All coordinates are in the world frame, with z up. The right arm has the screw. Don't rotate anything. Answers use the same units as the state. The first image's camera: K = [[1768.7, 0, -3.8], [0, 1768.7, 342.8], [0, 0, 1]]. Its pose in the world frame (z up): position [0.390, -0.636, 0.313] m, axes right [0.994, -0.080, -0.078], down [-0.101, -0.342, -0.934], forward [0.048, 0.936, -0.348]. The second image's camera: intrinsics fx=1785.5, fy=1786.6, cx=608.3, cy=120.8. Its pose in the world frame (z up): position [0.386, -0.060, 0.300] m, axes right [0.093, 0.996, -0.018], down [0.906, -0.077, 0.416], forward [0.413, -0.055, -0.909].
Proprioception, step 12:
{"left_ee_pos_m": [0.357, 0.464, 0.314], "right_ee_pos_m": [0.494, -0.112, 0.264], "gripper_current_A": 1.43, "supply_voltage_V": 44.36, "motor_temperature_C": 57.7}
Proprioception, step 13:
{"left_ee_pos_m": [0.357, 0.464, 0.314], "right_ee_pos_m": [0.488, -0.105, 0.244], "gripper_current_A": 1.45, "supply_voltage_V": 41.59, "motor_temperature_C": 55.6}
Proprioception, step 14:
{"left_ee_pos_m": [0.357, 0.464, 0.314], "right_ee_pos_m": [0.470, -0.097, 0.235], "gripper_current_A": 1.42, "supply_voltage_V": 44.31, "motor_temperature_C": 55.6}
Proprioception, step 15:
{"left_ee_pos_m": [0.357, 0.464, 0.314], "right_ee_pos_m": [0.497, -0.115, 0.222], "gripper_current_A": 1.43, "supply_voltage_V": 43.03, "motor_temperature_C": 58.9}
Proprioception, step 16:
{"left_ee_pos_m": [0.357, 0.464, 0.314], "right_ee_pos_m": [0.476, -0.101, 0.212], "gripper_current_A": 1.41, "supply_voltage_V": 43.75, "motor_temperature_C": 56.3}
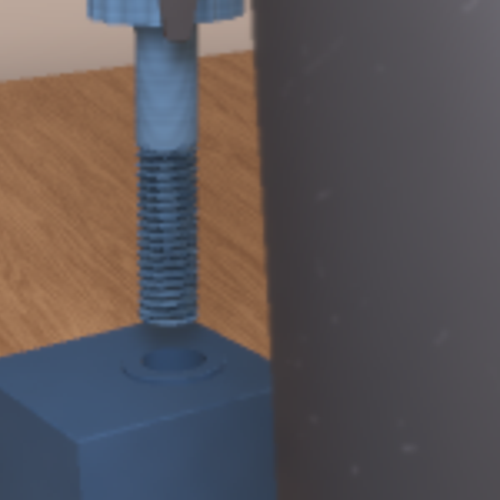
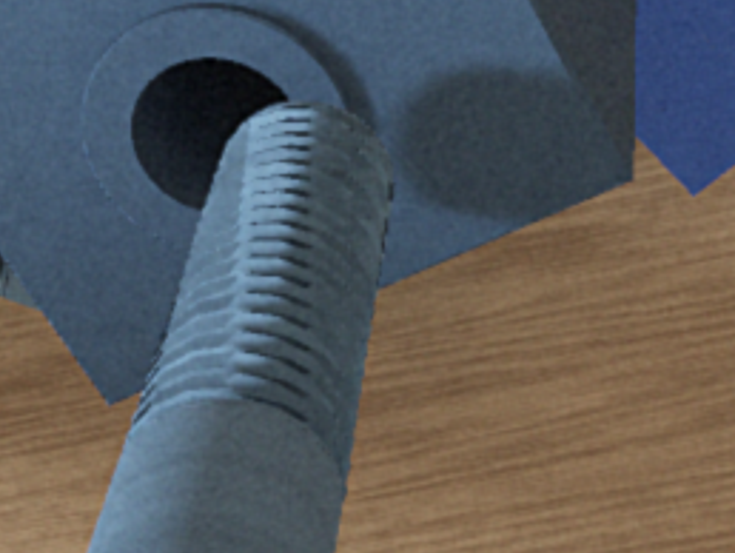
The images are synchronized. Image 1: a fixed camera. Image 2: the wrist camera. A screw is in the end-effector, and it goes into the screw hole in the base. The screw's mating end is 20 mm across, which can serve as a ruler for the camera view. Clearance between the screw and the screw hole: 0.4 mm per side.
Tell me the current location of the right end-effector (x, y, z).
[0.476, -0.101, 0.212]
